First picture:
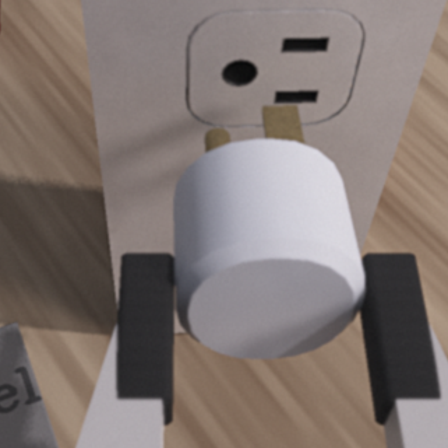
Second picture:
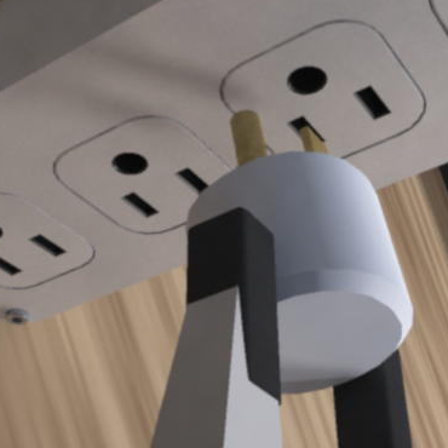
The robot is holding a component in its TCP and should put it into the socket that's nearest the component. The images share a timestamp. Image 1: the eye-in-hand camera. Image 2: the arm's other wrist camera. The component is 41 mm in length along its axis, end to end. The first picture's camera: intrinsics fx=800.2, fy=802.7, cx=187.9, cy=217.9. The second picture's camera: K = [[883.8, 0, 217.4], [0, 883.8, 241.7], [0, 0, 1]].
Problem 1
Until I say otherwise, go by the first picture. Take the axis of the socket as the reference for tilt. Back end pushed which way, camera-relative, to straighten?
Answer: Away from the camera.

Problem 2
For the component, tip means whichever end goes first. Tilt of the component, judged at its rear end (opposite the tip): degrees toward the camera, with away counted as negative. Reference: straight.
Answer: 8°

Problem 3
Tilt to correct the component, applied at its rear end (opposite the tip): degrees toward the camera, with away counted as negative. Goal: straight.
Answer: -8°

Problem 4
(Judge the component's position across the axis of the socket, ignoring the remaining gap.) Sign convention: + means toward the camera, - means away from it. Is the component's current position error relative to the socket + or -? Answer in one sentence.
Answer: The error is -.

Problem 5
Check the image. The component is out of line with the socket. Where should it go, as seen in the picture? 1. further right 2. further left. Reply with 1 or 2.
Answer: 1

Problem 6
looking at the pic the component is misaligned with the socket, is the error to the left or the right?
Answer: to the left
